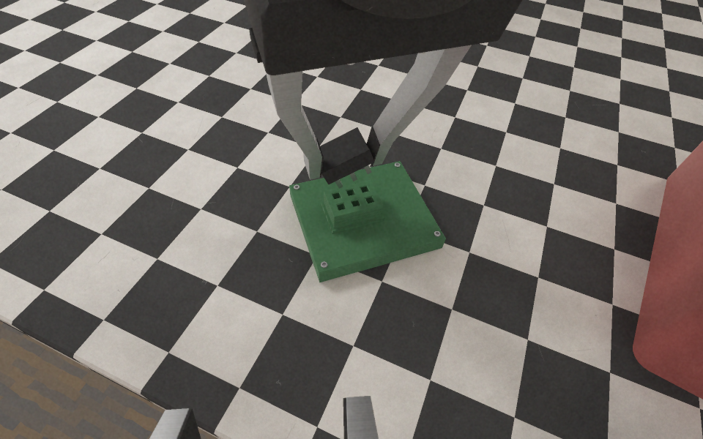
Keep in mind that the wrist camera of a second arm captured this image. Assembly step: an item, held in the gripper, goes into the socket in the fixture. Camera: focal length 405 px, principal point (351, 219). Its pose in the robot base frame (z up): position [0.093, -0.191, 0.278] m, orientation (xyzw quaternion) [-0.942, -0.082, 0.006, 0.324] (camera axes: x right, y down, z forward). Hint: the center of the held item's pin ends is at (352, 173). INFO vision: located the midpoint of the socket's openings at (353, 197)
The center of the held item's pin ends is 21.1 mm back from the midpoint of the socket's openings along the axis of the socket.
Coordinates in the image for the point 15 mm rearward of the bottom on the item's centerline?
(345, 161)
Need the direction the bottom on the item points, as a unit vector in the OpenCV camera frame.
[0.30, 0.48, 0.82]
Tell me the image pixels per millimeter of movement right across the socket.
1.3
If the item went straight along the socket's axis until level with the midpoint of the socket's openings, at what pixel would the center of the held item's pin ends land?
(350, 191)
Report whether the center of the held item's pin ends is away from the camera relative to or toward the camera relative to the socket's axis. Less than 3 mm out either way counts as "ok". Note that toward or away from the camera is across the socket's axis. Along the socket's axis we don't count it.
away
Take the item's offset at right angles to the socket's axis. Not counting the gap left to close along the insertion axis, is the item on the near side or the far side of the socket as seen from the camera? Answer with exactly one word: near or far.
far
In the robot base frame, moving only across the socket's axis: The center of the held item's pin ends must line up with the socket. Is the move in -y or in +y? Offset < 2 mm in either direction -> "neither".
-y
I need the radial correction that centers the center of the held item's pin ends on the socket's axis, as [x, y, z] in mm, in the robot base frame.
[2.8, -5.6, 0.0]
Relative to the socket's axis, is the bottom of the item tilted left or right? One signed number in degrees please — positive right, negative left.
19.4
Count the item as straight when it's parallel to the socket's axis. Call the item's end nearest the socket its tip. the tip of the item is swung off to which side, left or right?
right
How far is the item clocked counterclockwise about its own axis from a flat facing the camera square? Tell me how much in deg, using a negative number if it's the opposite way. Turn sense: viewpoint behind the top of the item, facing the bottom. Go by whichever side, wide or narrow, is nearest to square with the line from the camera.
-1.5
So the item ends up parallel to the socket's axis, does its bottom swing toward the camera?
yes
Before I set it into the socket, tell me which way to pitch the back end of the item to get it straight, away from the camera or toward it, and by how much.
Away from the camera by 8.5°
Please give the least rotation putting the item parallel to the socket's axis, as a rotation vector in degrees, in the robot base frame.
[-10, 18, 0]
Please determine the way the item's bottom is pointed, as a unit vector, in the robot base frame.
[0.31, 0.18, -0.93]
